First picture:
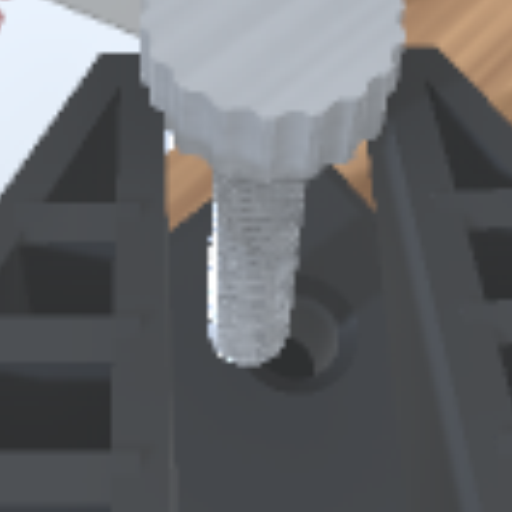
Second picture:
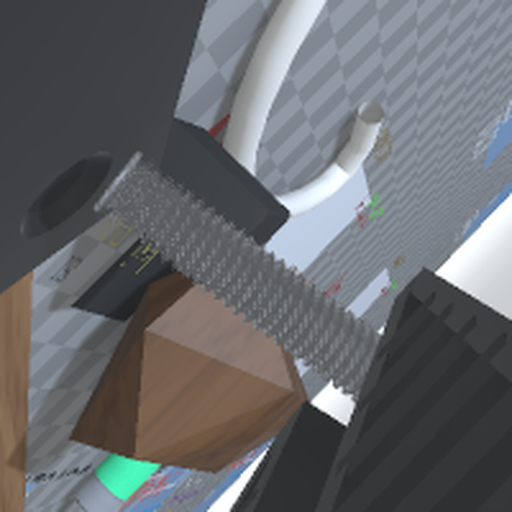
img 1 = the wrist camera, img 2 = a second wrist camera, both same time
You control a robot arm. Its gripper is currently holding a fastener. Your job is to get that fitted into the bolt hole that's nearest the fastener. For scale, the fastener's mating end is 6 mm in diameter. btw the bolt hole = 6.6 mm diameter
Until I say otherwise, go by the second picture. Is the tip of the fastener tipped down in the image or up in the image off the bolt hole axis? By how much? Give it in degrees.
Down, 8°

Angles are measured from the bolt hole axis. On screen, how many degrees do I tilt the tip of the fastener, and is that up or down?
8°, up

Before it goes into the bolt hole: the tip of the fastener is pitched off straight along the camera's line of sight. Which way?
Toward the lens

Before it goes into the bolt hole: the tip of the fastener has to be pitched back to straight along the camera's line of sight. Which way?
Away from the lens

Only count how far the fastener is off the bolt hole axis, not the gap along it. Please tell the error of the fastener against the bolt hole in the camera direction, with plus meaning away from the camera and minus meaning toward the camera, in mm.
-1.9 mm

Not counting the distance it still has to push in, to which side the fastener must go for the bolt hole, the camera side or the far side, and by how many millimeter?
To the far side, 1.9 mm.
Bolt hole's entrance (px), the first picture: (297, 334)
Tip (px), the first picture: (247, 332)
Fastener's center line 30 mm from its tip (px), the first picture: (267, 81)
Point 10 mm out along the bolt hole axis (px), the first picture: (309, 311)
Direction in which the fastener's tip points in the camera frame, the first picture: [-0.06, 0.72, 0.69]
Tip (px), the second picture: (115, 179)
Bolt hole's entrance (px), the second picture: (67, 195)
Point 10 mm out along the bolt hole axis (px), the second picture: (154, 282)
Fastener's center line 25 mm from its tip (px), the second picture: (364, 365)
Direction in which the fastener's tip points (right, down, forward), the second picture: [-0.78, -0.61, -0.16]
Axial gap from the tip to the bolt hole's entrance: 2.4 mm
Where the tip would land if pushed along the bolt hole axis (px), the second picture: (94, 158)
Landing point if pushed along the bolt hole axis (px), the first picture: (245, 337)

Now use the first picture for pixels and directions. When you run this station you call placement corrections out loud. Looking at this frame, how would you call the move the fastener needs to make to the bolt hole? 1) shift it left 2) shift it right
2

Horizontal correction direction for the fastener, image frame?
right

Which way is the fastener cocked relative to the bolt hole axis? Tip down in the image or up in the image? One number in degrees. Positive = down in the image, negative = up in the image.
19

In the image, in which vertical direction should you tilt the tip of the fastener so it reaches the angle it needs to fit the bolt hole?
Up
